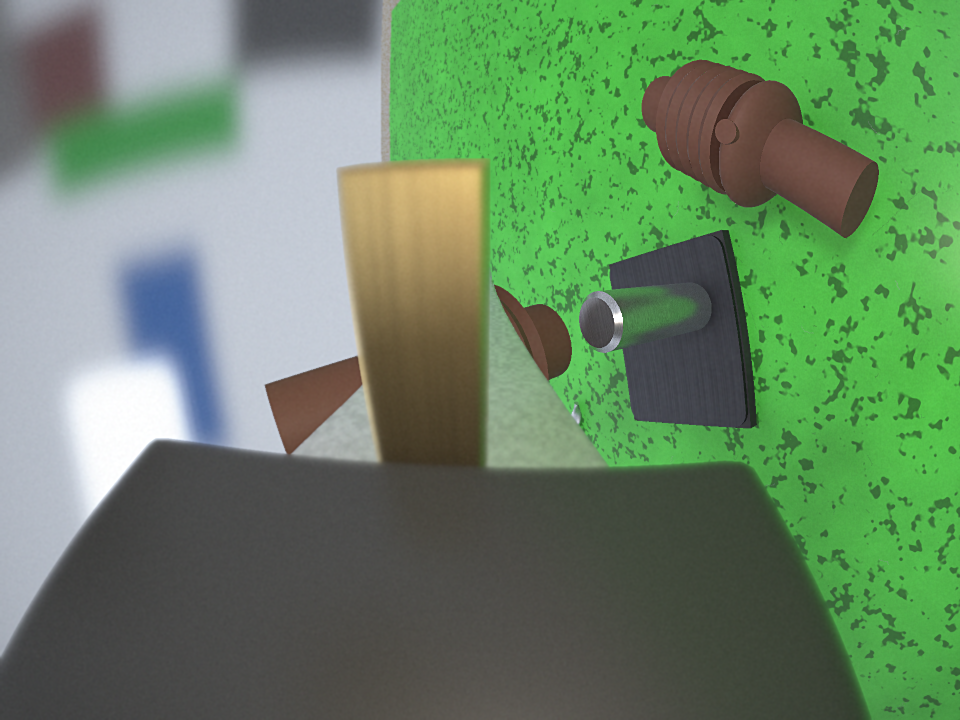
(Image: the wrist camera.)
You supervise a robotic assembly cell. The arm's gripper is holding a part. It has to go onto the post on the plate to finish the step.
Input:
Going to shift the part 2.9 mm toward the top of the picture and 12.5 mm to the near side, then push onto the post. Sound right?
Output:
Not yet. Tilt the part's back end 6.4 degrees toward the top of the picture, pivoting on its leading end. Then make that move, and push it straight on.
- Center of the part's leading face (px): (546, 340)
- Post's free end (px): (596, 322)
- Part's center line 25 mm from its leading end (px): (486, 360)
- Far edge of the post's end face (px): (579, 326)
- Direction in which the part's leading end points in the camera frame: [0.84, -0.28, 0.47]
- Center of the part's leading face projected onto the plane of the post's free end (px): (574, 335)
